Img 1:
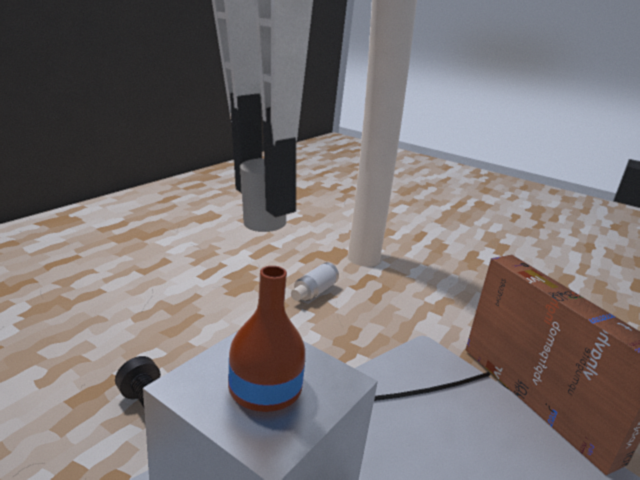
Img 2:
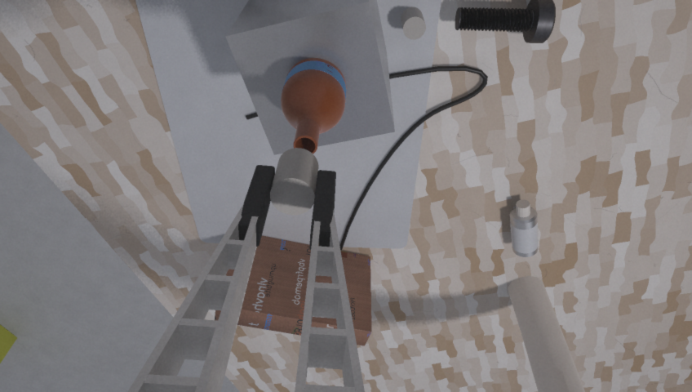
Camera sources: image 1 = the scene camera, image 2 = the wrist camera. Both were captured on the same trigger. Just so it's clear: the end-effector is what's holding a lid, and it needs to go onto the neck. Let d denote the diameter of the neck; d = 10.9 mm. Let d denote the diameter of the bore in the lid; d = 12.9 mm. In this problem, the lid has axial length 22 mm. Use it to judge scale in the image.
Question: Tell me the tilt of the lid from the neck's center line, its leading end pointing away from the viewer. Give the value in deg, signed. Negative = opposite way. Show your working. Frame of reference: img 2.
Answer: If it were straight, the lid would be seen about 36° from end-on
It's seen about 31° from end-on
Its back end leans 36 - 31 = 5° toward the viewer, so its leading end points away from the viewer
Final answer: 5
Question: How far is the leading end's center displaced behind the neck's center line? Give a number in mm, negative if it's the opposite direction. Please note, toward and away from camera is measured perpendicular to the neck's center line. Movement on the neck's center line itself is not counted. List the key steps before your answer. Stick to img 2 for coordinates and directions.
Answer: Img 2: leading end at (298,165), neck at (305,146)
Img 1: leading end at (265,222), neck at (273,271)
Let g be the gap along the axis, d the offset away from img 2's camera, and s the offset to the right in img 2
s ≈ -1.4 mm
In img 2 it looks 8.1 mm out along the axis: 0.56 g + 0.83 d + 0.01 s = 8.1
In img 1 it looks 18.1 mm out along the axis: 0.87 g + 0.21 d + 0.44 s = 18.1
Solving: g = 22.9 mm, d = -5.7 mm
Final answer: -5.7
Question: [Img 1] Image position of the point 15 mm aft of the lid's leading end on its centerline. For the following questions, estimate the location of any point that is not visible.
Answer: (263,185)
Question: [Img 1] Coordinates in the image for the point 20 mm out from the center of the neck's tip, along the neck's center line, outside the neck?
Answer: (276,226)
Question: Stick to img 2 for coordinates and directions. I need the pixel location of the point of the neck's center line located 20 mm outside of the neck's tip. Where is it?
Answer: (300,172)
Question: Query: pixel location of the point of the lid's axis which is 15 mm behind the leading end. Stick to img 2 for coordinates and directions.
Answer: (294,185)
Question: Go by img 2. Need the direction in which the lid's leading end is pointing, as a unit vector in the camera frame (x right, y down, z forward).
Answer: [0.01, -0.56, 0.83]
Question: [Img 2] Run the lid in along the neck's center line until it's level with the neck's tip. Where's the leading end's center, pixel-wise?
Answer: (304,135)
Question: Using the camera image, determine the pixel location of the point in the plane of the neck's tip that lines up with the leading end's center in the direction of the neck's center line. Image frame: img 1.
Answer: (262,275)
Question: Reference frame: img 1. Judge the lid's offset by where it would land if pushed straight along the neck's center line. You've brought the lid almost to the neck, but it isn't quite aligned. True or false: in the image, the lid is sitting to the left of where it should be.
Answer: True
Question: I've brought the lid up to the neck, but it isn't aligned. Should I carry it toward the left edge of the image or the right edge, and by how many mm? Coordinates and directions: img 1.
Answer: The right edge, 4.4 mm
